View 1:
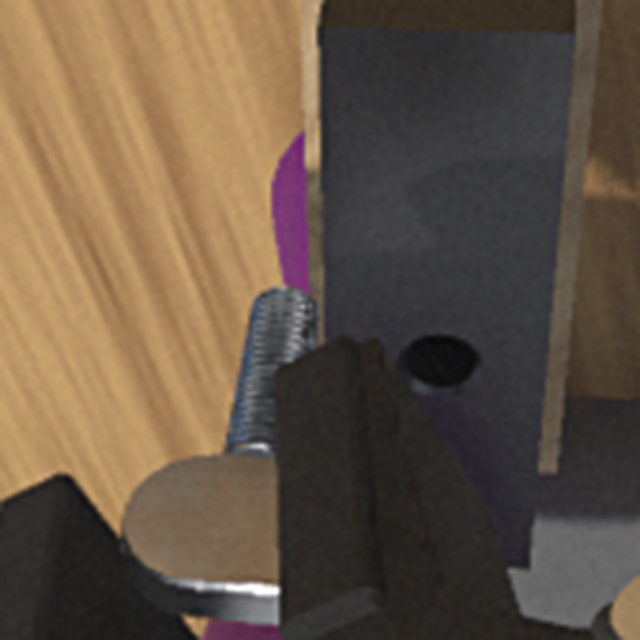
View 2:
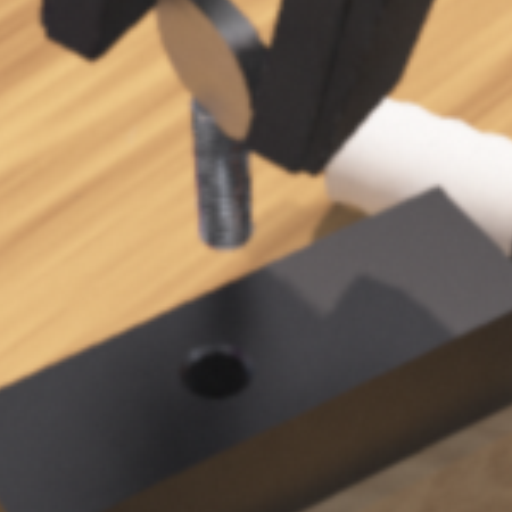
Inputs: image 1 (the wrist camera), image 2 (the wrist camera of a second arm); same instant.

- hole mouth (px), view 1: (440, 366)
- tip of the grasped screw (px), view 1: (285, 311)
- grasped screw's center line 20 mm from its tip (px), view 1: (256, 485)
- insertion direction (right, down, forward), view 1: [0.12, -0.63, 0.77]
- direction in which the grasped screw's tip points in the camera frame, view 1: [0.12, -0.63, 0.77]
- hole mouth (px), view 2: (216, 371)
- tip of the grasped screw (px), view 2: (226, 233)
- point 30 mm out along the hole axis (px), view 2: (203, 157)
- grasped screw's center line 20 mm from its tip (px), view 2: (218, 91)
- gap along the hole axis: 0.0039 m
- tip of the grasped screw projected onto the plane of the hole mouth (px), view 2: (227, 258)
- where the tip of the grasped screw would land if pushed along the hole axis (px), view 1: (290, 281)
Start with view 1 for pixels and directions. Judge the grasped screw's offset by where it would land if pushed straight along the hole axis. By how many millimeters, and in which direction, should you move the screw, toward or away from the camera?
8.0 mm away from the camera
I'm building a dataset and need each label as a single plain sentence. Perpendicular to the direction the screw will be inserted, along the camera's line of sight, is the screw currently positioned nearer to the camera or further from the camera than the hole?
It is positioned nearer to the camera.
